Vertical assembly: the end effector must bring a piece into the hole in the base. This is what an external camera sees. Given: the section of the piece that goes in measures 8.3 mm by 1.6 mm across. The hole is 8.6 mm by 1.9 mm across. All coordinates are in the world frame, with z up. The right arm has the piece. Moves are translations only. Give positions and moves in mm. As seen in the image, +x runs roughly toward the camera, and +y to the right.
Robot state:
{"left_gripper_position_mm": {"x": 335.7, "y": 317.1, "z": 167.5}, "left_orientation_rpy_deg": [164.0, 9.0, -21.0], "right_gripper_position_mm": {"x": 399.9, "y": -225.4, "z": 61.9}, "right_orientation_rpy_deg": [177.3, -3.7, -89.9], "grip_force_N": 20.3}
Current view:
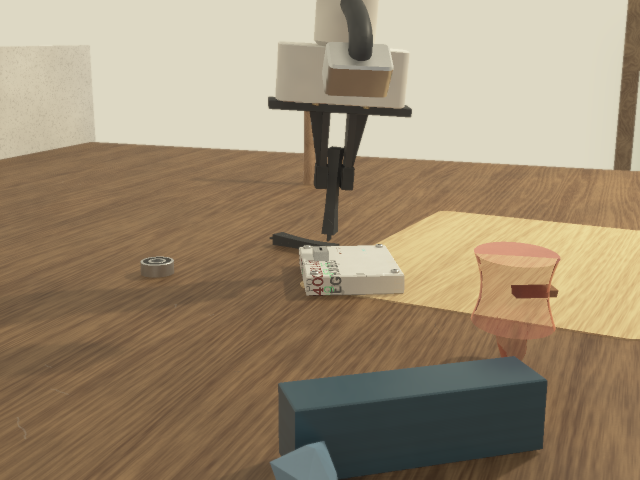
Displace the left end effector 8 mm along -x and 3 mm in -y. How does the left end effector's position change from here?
{"x": -8.0, "y": -3.0, "z": 0.0}
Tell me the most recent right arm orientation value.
[177.3, -3.7, -89.9]
